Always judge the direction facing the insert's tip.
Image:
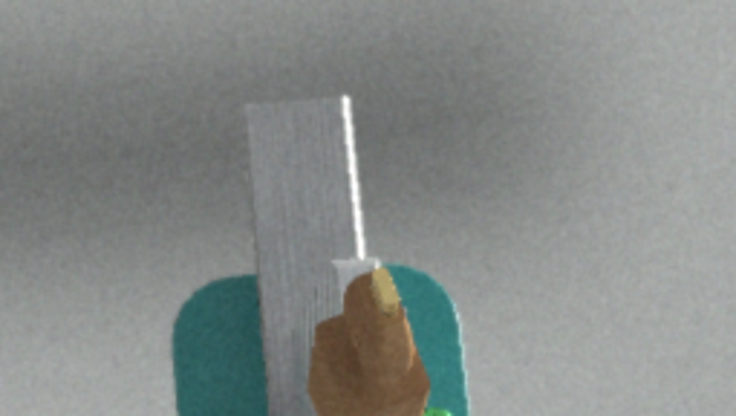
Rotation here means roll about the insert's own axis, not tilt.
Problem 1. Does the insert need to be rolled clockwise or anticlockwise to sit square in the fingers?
Clockwise
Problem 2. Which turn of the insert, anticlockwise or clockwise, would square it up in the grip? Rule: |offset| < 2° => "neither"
Clockwise
